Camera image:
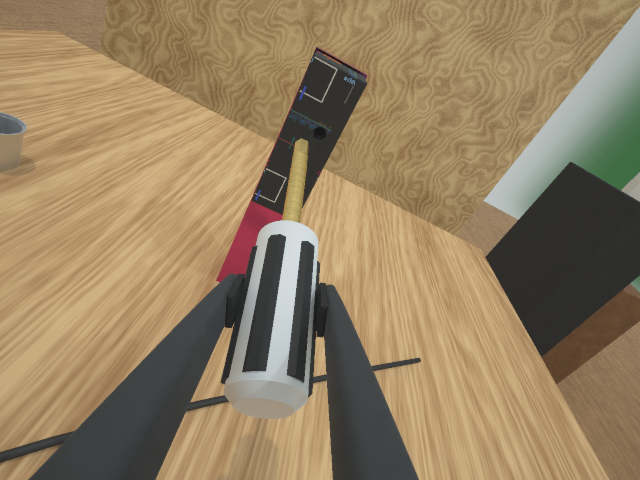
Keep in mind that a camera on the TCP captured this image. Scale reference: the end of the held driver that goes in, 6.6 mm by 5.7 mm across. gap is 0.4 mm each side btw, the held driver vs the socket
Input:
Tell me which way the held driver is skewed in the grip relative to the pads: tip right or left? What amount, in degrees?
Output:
0°
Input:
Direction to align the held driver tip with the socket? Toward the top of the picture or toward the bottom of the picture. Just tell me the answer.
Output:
down
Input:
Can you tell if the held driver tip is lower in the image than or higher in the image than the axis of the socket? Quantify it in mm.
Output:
higher, 2.3 mm
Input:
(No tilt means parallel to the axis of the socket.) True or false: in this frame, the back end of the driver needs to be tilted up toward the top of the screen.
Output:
True
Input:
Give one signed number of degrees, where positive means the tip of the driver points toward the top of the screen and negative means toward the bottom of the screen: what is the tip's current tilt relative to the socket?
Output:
17
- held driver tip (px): [302, 144]
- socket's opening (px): [319, 133]
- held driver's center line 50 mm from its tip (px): [290, 222]
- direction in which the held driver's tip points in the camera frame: [0.05, -0.74, 0.67]
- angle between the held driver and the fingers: 32°
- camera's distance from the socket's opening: 19.7 cm
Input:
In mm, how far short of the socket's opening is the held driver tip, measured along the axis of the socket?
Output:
Unclear when looking along the axis: roughly 14 to 34 mm. A side view would settle it.
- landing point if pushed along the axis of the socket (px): [307, 128]
